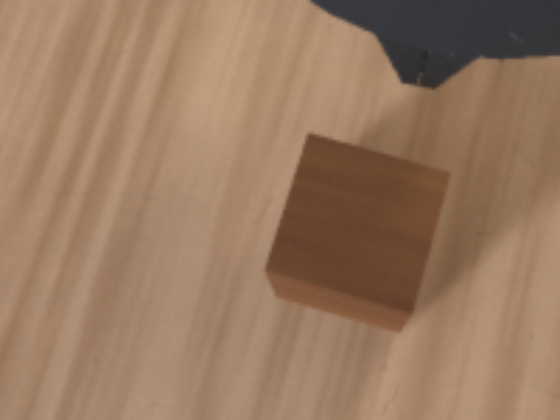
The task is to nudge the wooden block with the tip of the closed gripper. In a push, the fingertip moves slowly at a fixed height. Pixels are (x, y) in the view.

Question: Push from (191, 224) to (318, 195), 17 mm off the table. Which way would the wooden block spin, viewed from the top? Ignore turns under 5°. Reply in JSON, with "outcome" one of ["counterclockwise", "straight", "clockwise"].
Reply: {"outcome": "clockwise"}
